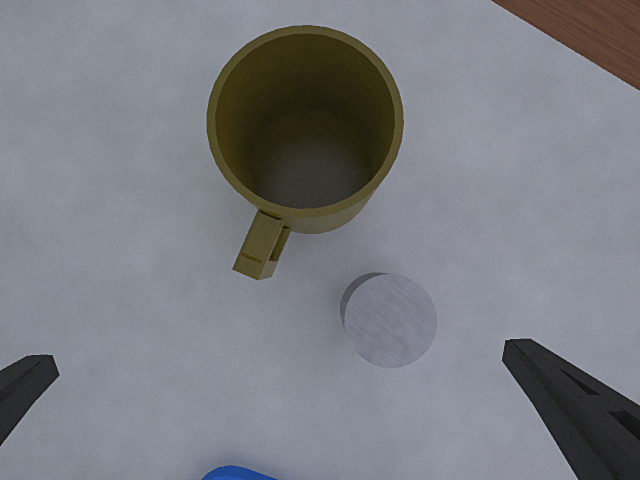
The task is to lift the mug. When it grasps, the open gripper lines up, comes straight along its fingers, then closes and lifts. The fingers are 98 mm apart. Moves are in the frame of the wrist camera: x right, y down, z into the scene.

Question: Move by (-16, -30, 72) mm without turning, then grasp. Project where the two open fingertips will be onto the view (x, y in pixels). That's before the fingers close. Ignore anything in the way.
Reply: (143, 234) and (377, 226)

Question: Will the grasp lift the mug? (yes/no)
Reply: no
